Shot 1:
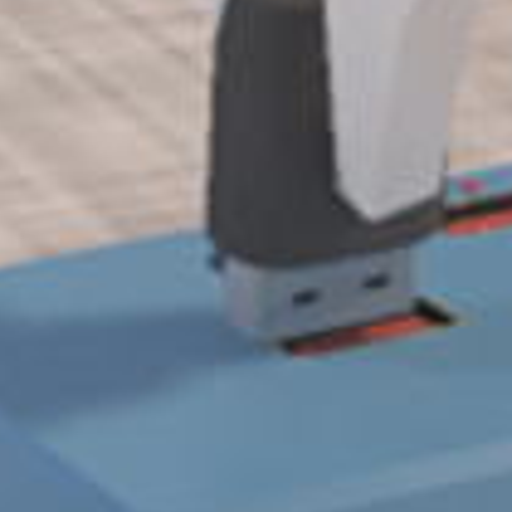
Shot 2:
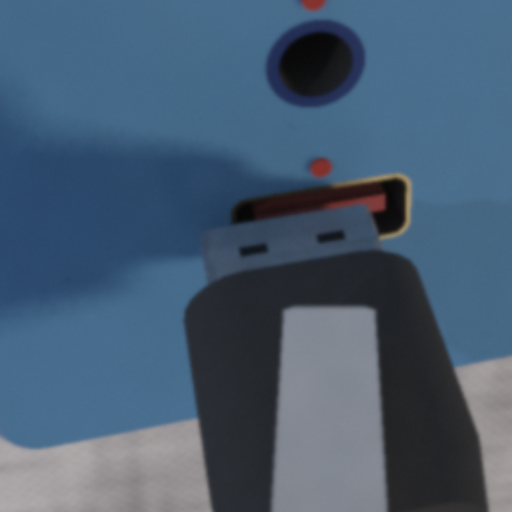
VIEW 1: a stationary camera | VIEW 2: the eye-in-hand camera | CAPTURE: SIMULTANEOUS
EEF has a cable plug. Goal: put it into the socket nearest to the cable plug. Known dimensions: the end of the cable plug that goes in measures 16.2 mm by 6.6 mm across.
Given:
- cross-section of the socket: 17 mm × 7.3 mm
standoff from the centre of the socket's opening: 2.0 mm
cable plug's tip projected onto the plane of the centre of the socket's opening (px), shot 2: (282, 224)
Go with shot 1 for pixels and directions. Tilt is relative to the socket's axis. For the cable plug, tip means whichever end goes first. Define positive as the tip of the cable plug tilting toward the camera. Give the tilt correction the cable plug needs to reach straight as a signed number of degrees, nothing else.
5.1
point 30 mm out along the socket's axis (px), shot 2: (408, 474)
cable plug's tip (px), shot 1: (318, 312)
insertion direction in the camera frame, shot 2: [-0.22, -0.63, 0.75]
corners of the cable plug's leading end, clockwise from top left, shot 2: (198, 228), (369, 200), (367, 246), (205, 274)
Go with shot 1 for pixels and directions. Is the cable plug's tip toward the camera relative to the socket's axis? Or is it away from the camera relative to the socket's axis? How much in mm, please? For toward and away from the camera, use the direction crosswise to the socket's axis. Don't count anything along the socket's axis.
toward, 2.0 mm
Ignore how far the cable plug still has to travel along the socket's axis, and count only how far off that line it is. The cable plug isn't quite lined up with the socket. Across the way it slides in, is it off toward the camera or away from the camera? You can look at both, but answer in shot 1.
toward
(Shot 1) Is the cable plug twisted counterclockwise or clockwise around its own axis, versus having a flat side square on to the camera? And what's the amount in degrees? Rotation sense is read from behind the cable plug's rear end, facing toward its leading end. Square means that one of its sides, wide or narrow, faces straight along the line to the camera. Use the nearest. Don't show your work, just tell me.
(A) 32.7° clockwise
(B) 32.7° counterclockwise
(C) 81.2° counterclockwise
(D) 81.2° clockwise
B
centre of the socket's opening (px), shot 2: (322, 218)
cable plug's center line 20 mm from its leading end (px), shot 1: (331, 102)
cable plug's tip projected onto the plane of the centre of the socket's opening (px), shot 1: (318, 334)
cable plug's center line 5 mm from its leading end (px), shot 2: (296, 277)
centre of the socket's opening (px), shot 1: (358, 326)
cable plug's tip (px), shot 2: (286, 238)
